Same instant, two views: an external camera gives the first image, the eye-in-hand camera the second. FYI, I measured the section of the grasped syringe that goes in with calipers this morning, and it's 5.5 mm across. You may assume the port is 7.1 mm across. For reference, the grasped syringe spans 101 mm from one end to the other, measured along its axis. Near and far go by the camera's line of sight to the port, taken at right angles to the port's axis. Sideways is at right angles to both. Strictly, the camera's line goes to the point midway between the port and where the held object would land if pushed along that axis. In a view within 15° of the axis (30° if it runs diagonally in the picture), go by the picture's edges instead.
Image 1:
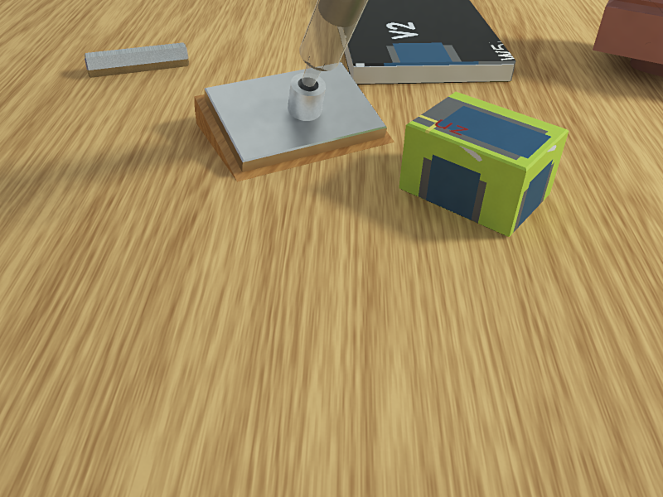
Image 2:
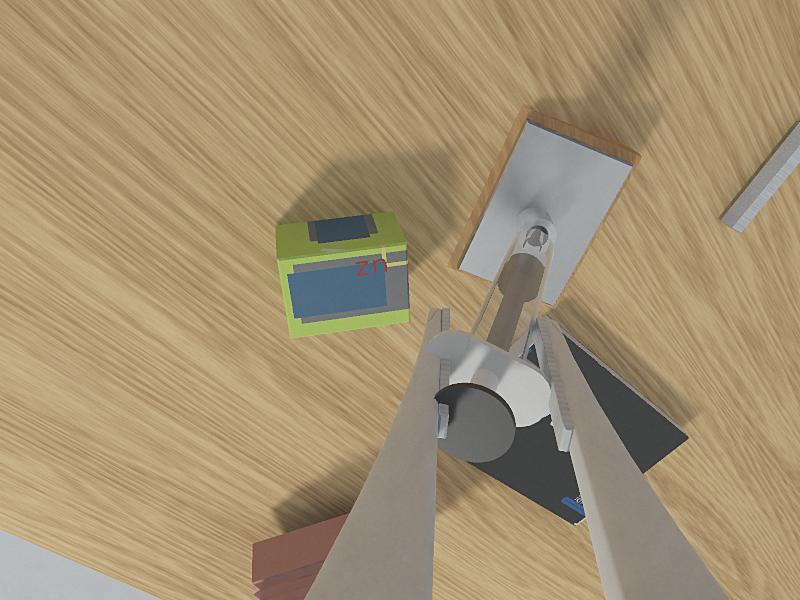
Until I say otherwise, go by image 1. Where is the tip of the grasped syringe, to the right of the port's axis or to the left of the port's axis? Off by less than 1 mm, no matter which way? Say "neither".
neither
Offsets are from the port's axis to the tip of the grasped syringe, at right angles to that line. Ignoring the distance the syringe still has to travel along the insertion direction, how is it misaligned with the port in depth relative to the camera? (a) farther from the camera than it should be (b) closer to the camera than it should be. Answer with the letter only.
b
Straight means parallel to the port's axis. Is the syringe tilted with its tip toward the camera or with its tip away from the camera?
It's tilted 9° with its tip away from the camera.
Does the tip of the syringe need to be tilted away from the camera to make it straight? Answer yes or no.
no
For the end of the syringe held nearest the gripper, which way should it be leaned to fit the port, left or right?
left
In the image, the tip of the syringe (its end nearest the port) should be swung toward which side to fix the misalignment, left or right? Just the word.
right
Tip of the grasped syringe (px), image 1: (308, 81)
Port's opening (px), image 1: (308, 84)
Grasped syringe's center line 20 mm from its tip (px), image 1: (326, 38)
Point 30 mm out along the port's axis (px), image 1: (320, 4)
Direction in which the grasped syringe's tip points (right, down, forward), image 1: [-0.30, 0.42, 0.85]
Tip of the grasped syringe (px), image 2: (536, 235)
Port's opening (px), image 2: (537, 236)
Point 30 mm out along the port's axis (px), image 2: (550, 274)
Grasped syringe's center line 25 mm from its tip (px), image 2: (525, 265)
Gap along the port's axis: 2 mm
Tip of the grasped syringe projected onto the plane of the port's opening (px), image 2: (535, 232)
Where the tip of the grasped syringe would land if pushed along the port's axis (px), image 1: (307, 86)
